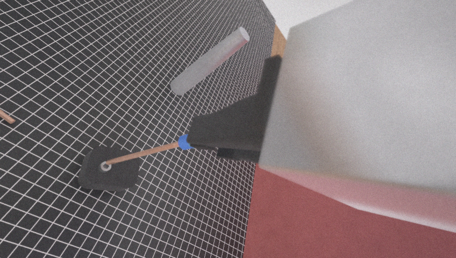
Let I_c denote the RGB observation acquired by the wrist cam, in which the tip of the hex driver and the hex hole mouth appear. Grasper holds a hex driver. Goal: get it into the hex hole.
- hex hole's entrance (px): (106, 166)
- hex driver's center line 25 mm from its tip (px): (129, 157)
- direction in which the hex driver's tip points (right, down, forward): [-0.92, 0.24, 0.31]
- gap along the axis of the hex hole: 6.9 mm
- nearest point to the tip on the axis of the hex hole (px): (108, 164)
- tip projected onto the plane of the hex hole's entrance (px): (104, 164)
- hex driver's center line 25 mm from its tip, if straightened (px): (119, 155)
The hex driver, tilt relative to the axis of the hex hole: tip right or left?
left
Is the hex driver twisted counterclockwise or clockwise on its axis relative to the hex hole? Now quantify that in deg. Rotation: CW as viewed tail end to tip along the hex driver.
Can't tell exactly from this view: probably between 12 degrees clockwise and 37 degrees counterclockwise. I'd look again from closer, or from another side.
